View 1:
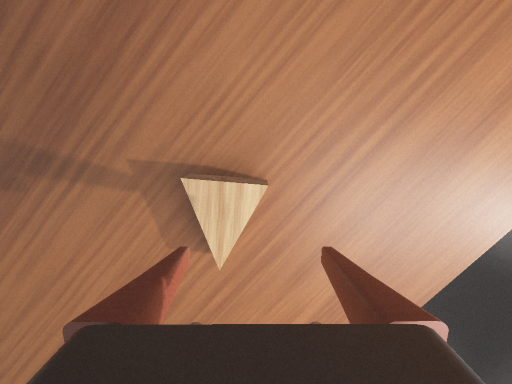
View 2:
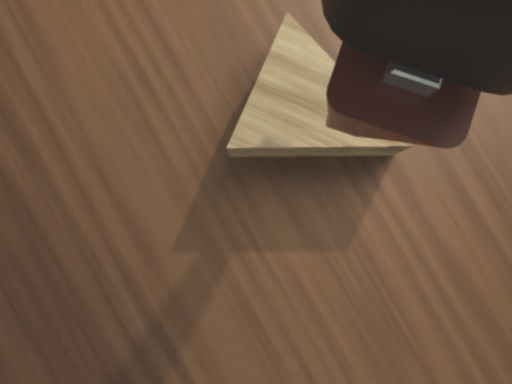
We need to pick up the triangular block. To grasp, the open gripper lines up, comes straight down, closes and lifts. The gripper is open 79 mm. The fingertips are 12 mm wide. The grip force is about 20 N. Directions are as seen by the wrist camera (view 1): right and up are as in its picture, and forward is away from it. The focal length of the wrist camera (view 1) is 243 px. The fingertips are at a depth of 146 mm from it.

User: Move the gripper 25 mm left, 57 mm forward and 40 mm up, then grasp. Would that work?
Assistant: Yes.

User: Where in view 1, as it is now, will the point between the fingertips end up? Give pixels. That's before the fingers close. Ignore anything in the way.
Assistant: (225, 189)
